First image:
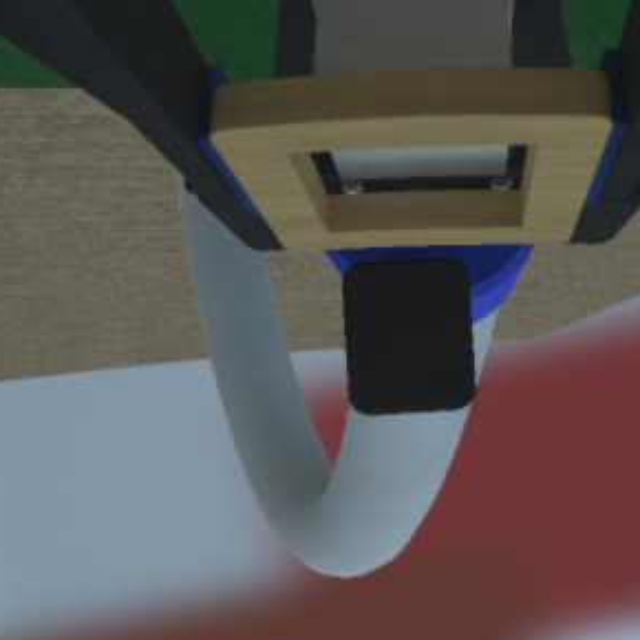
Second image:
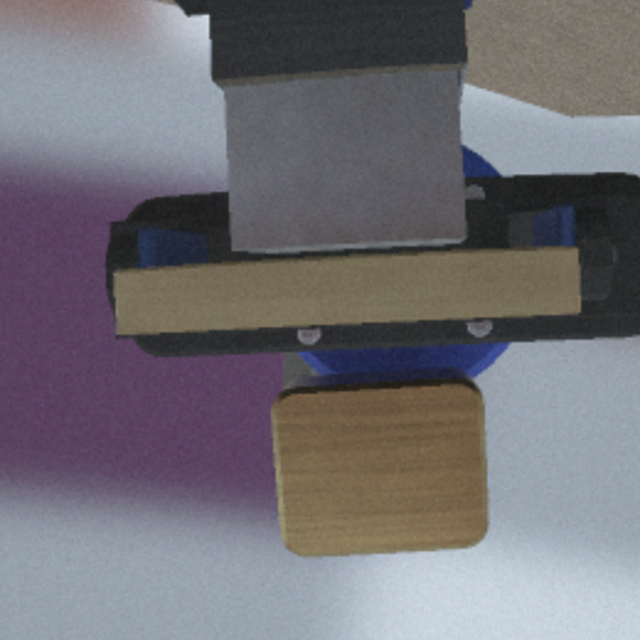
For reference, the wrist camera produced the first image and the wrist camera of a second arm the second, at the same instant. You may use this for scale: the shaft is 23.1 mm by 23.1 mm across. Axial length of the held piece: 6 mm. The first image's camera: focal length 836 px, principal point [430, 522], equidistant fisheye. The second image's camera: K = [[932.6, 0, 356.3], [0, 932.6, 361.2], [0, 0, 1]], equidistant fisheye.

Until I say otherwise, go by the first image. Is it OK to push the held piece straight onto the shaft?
Yes. It's lined up and straight, so push it straight on.
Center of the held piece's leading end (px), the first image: [418, 150]
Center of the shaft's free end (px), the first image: [418, 141]
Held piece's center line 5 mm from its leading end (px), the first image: [418, 186]
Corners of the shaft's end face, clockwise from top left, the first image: [312, 105], [513, 98], [505, 175], [341, 180]
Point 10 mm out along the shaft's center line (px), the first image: [419, 212]
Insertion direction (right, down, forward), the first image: [-0.01, -1.00, -0.01]
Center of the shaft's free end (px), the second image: [357, 246]
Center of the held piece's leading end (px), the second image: [357, 257]
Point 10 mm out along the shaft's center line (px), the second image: [361, 336]
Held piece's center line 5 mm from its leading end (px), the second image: [360, 303]
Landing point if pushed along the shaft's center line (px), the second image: [357, 246]
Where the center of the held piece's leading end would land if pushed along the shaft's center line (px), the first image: [418, 141]

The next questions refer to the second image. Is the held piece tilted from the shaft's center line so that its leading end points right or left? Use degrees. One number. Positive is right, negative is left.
0
